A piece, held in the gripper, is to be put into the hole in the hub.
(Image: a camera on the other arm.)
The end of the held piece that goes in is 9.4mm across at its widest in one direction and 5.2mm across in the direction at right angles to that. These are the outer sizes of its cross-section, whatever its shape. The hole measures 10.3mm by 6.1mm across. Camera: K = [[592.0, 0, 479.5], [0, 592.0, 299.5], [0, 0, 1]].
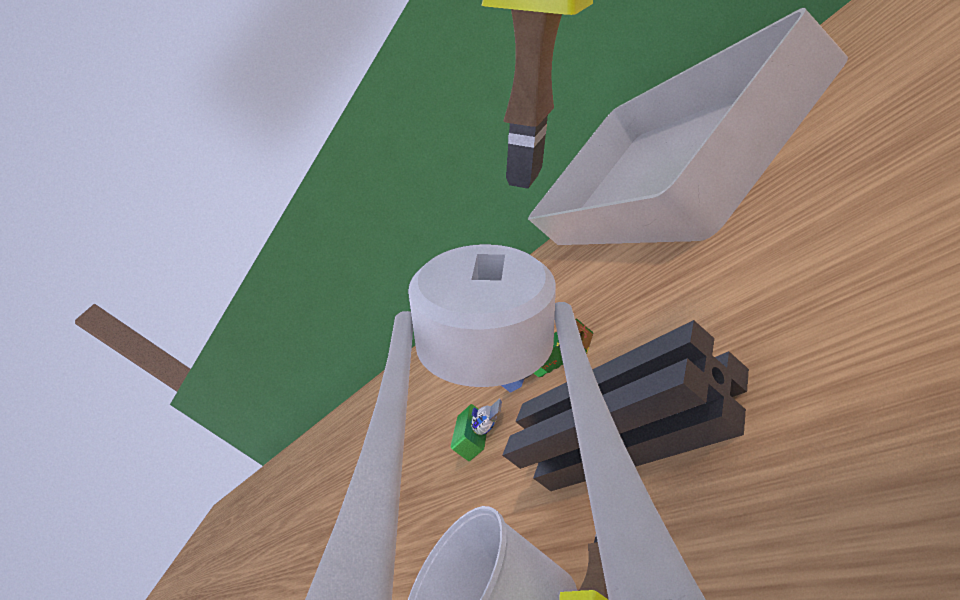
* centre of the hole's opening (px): (488, 266)
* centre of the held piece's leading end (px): (523, 180)
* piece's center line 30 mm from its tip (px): (537, 26)
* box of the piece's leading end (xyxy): [509, 173, 537, 188]
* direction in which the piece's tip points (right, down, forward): [-0.04, 0.83, 0.56]
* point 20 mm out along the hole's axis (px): (485, 176)
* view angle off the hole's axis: 58°
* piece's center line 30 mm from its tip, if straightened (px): (523, 26)
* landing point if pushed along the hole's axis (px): (523, 238)
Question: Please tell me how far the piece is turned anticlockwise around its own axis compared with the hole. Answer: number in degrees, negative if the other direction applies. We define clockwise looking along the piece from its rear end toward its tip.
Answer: -14
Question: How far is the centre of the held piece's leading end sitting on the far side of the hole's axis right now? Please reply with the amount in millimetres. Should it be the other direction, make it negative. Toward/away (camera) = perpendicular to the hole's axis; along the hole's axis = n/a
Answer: 11.8
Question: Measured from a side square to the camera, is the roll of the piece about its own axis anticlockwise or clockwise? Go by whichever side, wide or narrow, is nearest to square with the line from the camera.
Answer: clockwise
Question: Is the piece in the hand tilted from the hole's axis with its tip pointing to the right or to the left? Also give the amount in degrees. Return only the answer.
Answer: left, 5°
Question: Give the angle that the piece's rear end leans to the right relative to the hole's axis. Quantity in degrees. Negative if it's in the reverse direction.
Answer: 5
